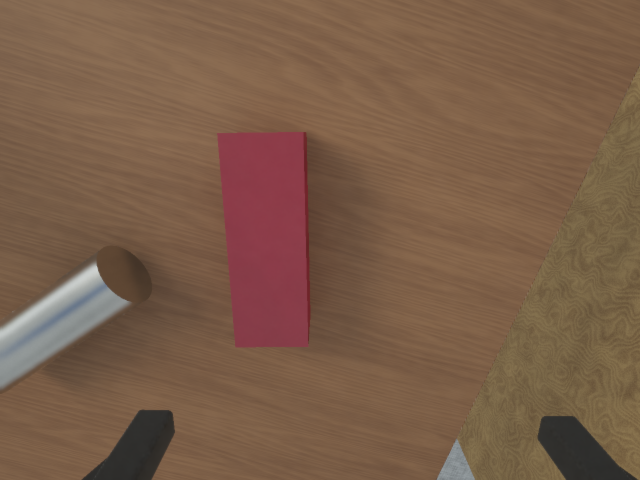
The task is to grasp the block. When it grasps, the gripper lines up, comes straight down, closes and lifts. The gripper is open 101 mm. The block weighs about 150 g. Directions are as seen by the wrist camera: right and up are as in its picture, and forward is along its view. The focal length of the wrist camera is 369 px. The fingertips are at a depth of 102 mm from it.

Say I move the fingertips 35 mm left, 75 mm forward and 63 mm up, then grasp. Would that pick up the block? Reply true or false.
false

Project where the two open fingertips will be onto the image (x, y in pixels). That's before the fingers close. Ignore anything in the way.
(162, 213) and (372, 216)

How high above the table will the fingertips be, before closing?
41 mm
